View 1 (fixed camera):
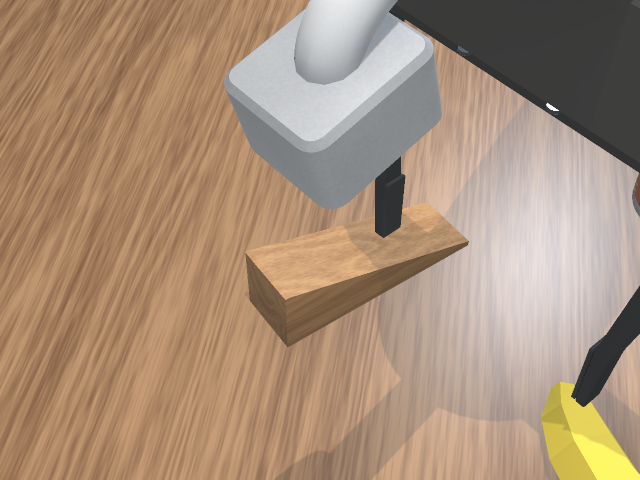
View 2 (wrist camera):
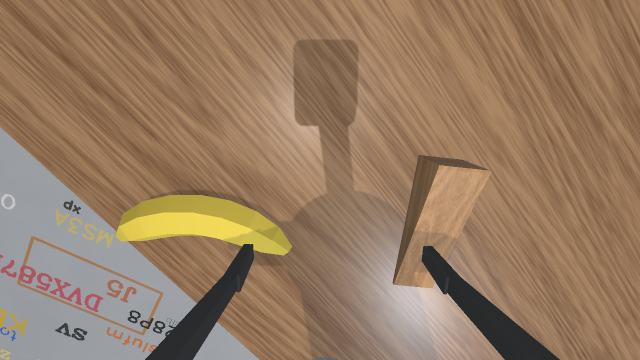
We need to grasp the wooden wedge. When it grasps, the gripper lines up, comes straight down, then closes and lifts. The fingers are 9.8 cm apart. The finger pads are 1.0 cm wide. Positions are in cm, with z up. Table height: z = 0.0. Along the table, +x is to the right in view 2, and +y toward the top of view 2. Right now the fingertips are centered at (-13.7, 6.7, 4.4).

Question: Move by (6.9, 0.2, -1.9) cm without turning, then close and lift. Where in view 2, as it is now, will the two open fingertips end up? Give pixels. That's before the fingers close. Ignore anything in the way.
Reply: (366, 232) and (516, 234)

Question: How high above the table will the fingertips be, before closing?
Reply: 2.5 cm

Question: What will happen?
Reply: The fingers miss it, and close on air.

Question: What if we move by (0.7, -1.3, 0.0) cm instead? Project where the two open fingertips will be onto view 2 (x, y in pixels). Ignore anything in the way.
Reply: (267, 271) and (432, 273)

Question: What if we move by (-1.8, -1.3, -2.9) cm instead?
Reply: (238, 247) and (380, 249)

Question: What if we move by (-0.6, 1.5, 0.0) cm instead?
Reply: (240, 227) and (413, 229)

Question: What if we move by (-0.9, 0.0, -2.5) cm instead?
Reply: (248, 232) and (395, 234)
